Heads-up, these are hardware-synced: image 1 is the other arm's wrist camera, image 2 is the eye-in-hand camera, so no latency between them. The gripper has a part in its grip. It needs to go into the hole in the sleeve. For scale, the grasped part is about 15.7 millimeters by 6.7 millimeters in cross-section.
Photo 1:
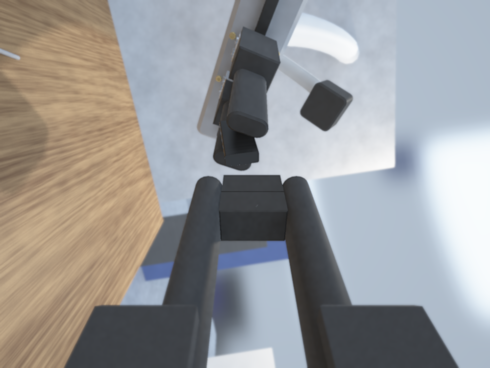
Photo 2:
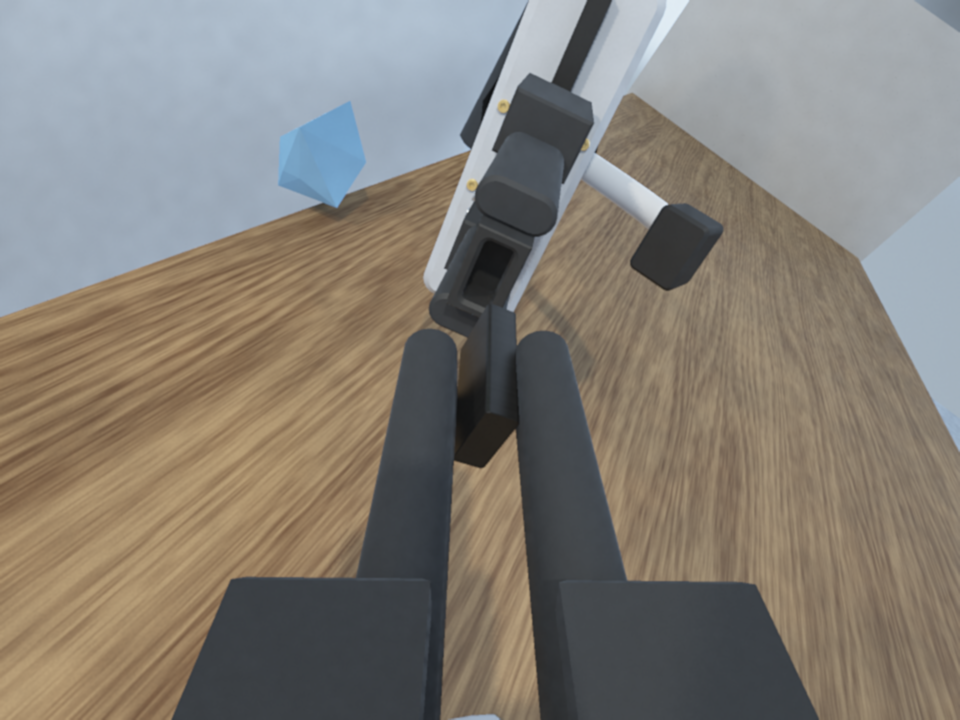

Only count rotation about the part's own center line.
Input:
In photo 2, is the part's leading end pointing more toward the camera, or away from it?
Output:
away
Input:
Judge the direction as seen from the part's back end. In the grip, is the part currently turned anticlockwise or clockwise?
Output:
clockwise
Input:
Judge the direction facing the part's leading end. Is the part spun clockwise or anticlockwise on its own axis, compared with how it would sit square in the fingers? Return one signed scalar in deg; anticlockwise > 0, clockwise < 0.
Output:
23.4
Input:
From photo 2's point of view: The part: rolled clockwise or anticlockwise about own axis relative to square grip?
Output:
clockwise
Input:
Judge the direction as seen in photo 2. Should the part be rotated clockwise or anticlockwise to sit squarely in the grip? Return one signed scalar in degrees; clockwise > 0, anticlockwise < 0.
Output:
-23.4
